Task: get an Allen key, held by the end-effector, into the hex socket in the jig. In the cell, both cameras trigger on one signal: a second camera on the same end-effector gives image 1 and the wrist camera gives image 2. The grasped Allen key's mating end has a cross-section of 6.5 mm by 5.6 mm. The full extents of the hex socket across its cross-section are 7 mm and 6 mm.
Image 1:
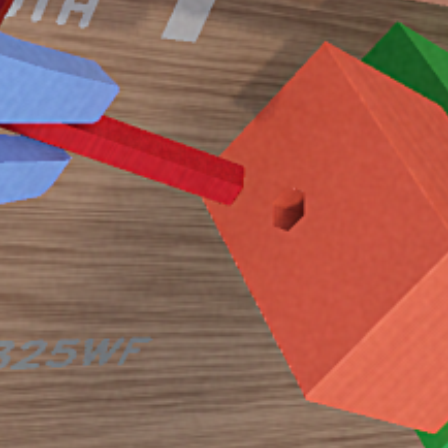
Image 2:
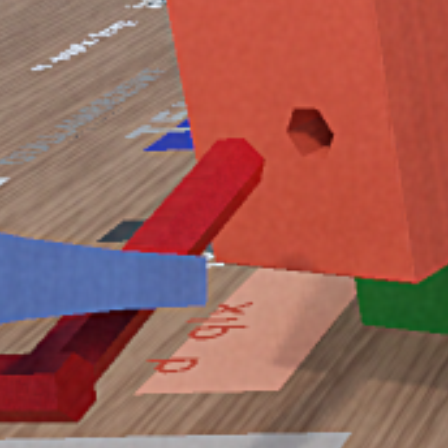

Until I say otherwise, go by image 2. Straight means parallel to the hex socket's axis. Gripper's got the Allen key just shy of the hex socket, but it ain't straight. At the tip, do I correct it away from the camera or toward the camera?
Toward
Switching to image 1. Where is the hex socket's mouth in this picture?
(288, 208)
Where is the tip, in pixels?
(234, 185)
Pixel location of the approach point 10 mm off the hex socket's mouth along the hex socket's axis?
(239, 188)
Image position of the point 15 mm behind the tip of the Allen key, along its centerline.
(134, 150)
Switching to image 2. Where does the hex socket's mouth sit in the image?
(310, 133)
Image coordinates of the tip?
(241, 158)
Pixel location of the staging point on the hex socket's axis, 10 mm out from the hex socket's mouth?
(254, 159)
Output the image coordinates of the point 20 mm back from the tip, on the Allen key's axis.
(154, 260)
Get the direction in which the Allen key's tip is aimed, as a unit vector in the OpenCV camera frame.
[0.25, -0.56, 0.79]
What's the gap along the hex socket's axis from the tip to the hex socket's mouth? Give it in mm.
11.7 mm
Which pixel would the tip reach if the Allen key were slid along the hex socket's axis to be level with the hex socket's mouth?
(306, 128)
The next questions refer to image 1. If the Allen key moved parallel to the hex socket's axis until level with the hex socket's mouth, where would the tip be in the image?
(291, 209)
